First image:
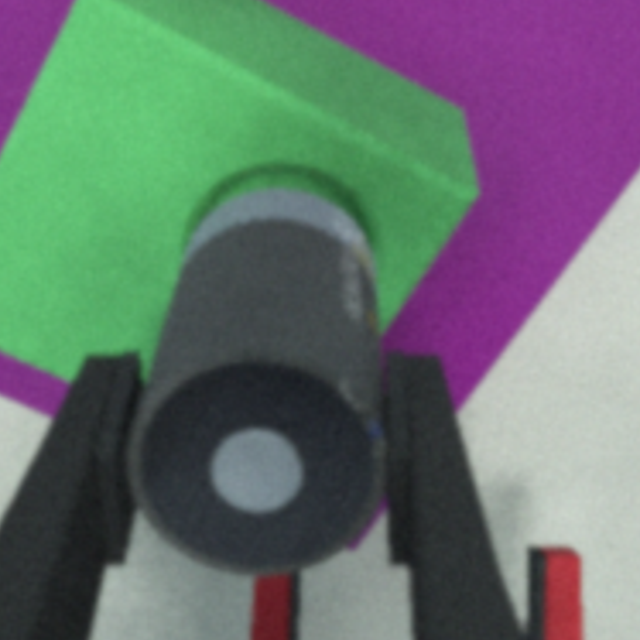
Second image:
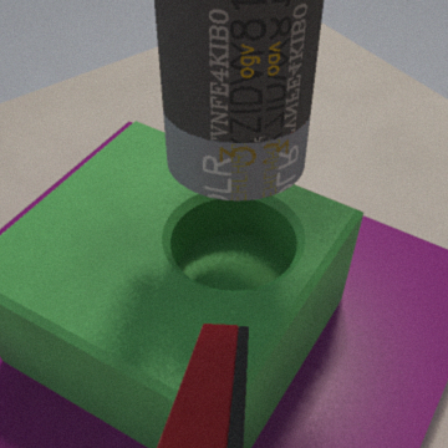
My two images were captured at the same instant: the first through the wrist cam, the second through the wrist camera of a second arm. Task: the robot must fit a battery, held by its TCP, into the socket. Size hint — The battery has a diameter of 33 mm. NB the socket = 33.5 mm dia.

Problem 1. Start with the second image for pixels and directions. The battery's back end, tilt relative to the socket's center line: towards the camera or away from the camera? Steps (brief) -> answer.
Leading end at (236, 161)
30 mm back along its center line: (238, 32)
If it were straight, that would be at (237, 41)
The difference has a component of 9.6 px away from the camera
At about 2.58 px/mm, that's 9.6 / 2.58 = 3.7 mm
Its back end leans asin(3.7 / 30) = 7° that way, so its leading end points towards the camera
Answer: Away
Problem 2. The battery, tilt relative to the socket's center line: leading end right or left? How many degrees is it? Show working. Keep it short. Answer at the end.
Leading end at (236, 161)
30 mm back along its center line: (238, 32)
If it were straight, that would be at (237, 41)
The difference has a component of 1.0 px right
At about 4.97 px/mm, that's 1.0 / 4.97 = 0.2 mm
Its back end leans asin(0.2 / 30) = 0° that way
Answer: 0 degrees
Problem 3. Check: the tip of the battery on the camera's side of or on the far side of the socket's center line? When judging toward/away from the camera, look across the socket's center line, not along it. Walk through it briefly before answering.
The second image: leading end at (236, 161), socket at (233, 235)
The first image: leading end at (279, 279), socket at (283, 254)
Let g be the gap along the axis, d the offset away from the second image's camera, and s the offset to the right in the second image
s ≈ 0.4 mm
In the second image it looks 17.9 mm out along the axis: 0.69 g + 0.72 d = 17.9
In the first image it looks 4.3 mm out along the axis: 0.48 g - 0.87 d - 0.1 s = 4.3
Solving: g = 19.8 mm, d = 5.9 mm
Answer: Far side
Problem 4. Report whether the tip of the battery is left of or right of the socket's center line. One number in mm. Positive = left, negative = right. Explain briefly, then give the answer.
Leading end at (236, 161), socket at (233, 235)
Gap along the axis ≈ 19.6 mm
Pushed straight in, it lands at (235, 219)
Its miss has a component of 1.6 px right
Scale that way ≈ 3.78 px/mm
Offset = 1.6 / 3.78 = 0.4 mm
Answer: -0.4
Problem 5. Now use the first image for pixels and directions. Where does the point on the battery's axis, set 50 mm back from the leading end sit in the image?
(262, 424)
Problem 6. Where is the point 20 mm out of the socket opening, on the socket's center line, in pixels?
(277, 311)
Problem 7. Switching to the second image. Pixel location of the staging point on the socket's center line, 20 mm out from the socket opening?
(234, 176)
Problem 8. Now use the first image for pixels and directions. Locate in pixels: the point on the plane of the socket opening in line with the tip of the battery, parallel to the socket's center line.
(284, 226)
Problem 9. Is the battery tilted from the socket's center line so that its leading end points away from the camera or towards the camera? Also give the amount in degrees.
Away, 7 degrees
